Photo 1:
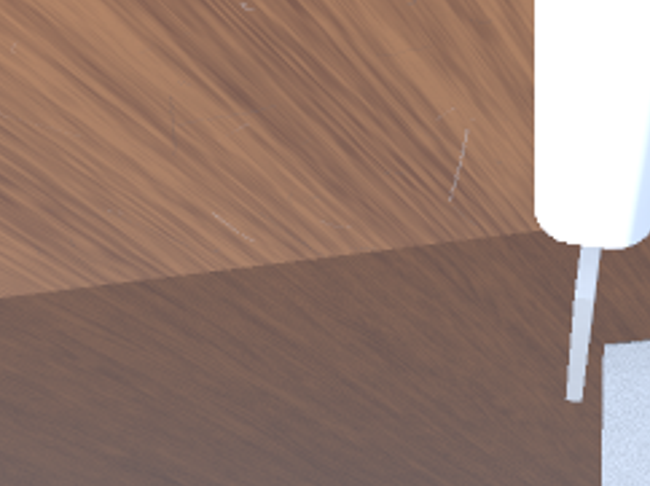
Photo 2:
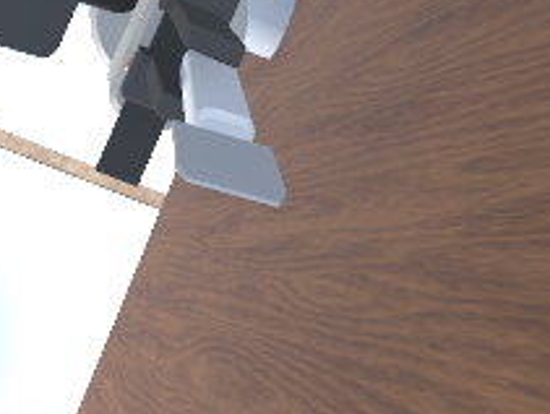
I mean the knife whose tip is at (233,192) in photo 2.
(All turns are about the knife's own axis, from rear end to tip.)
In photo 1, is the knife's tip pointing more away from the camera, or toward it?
away
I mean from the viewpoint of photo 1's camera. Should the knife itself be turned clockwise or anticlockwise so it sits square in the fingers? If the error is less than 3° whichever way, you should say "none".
anticlockwise
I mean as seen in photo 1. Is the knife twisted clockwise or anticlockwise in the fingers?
clockwise
